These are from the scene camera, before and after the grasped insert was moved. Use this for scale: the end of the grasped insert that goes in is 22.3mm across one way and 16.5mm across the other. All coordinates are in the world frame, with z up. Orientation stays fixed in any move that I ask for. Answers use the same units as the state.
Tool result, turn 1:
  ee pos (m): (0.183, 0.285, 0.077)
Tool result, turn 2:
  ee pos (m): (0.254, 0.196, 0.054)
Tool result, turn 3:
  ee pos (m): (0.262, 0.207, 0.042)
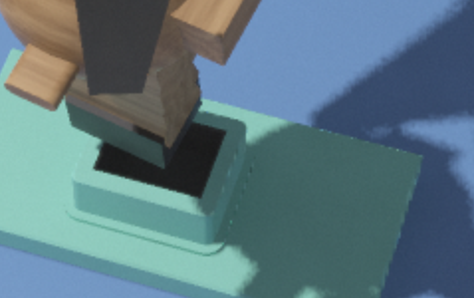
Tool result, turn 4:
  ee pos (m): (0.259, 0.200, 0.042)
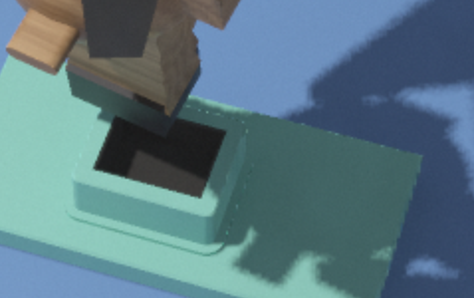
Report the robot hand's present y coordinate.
0.200
